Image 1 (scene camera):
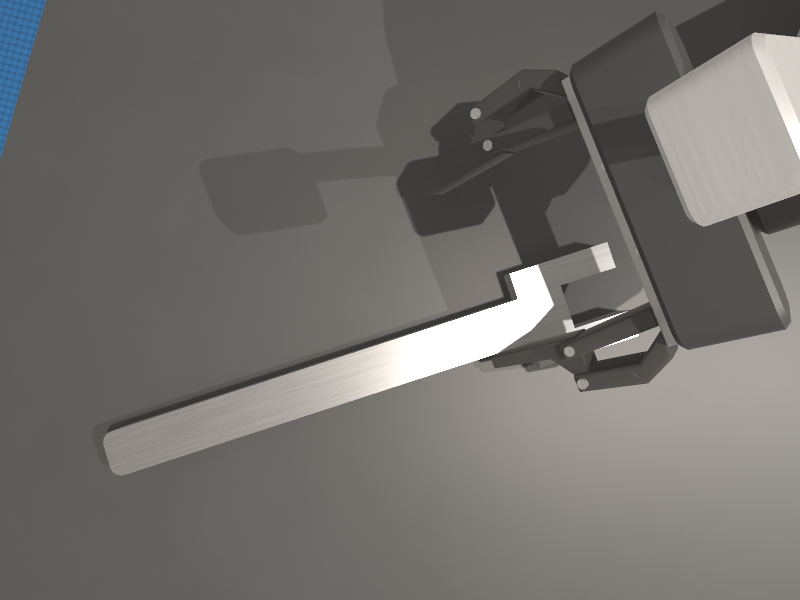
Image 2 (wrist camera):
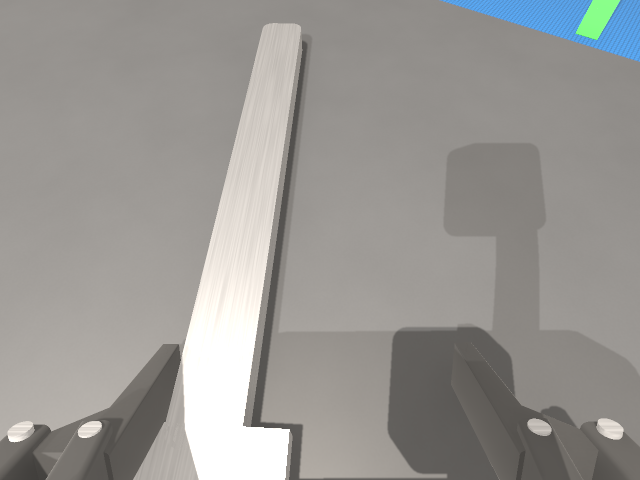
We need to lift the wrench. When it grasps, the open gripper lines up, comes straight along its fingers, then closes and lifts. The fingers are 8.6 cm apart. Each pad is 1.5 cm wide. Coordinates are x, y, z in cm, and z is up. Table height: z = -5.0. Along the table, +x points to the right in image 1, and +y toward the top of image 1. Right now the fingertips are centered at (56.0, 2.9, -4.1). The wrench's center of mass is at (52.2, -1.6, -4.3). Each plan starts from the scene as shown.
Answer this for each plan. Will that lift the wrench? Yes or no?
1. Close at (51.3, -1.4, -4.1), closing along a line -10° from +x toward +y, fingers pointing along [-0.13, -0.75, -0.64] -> No
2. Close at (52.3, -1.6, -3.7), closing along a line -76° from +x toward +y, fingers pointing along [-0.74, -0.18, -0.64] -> Yes
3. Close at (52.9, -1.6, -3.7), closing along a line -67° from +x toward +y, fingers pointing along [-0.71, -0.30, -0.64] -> Yes
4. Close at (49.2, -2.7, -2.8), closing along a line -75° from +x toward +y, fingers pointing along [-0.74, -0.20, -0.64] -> No
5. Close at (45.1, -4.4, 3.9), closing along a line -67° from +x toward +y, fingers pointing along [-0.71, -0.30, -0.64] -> No
